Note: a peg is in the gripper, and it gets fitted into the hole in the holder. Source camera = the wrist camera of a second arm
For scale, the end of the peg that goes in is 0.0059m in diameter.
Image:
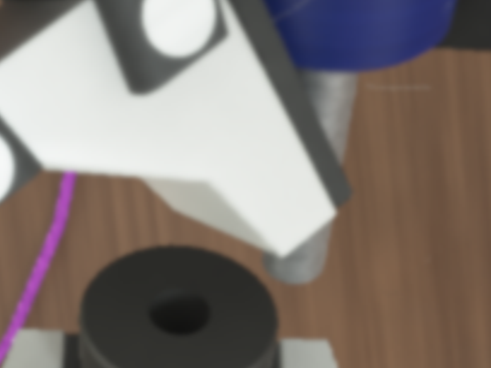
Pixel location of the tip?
(291, 268)
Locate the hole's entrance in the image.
(179, 311)
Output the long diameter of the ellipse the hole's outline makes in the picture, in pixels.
63 px
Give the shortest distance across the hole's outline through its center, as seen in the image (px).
46 px
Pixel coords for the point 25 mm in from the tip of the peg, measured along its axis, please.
(326, 27)
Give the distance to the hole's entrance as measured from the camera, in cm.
9.0 cm
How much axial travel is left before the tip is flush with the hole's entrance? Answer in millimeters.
4 mm
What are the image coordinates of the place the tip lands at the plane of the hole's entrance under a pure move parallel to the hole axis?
(285, 298)
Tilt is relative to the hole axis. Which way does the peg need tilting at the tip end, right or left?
Left
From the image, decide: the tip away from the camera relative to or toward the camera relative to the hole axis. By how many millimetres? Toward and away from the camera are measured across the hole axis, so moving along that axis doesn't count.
away, 4 mm
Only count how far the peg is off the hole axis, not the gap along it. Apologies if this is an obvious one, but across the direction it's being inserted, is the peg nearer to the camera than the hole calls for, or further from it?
further
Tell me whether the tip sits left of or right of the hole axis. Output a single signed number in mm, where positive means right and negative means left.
10
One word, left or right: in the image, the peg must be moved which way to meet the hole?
left
